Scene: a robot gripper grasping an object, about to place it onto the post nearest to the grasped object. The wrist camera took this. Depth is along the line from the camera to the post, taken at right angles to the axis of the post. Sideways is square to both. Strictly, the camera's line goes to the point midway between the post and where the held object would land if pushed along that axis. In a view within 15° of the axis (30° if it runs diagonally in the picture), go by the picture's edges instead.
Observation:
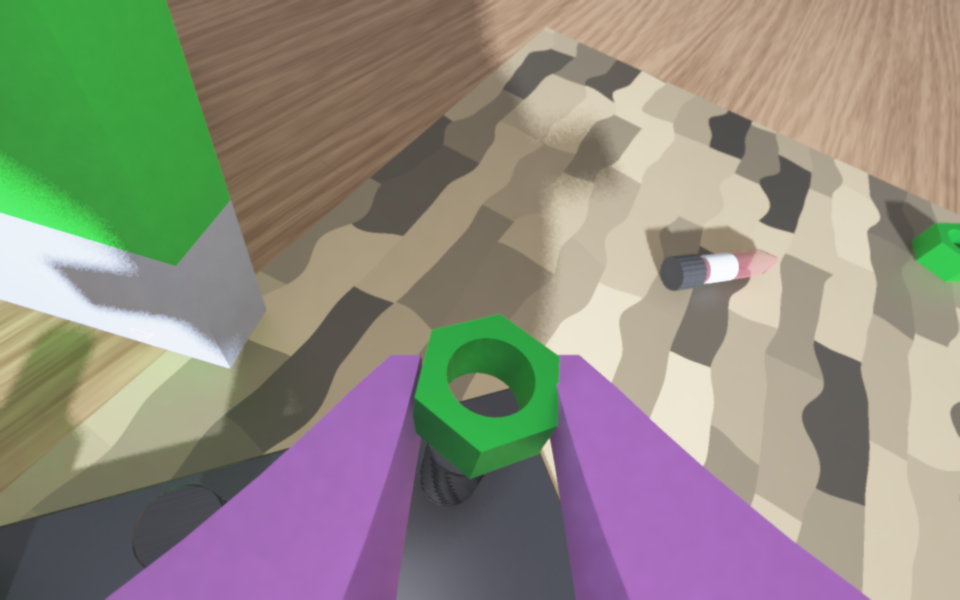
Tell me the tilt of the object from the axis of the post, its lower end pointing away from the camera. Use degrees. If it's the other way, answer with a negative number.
-3
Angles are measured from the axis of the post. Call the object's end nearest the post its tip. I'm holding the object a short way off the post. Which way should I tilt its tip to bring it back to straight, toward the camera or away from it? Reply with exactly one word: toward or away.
away
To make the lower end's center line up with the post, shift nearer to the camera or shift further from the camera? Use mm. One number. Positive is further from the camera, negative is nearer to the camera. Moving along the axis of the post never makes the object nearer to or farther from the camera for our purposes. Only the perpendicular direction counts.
-2.5
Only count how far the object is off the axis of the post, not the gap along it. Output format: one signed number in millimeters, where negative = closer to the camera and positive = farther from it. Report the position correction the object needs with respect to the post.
-2.5
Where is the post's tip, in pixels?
(464, 441)
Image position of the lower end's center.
(479, 408)
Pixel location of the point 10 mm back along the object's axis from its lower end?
(491, 376)
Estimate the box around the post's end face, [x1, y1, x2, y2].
[429, 408, 497, 476]
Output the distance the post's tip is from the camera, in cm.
8.4 cm
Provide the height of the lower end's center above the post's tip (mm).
8.9 mm
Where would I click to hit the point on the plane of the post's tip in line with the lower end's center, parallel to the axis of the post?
(470, 428)
